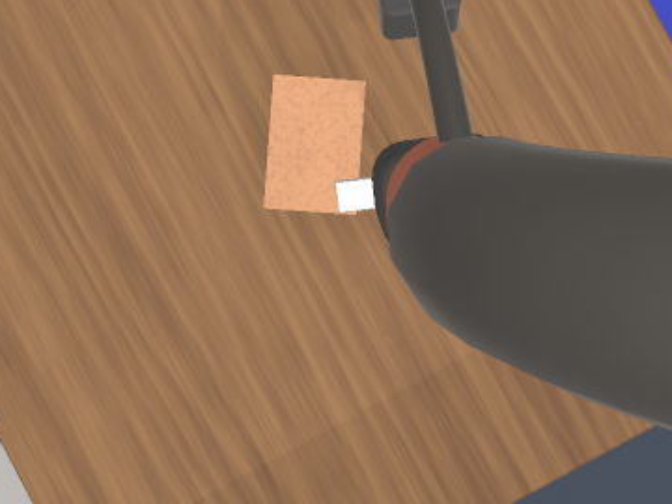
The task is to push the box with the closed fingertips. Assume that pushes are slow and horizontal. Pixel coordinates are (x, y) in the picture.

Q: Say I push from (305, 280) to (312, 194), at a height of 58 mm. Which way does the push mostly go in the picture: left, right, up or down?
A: up

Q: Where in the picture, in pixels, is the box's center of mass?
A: (316, 147)

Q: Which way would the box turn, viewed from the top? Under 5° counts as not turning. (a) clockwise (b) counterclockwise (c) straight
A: c
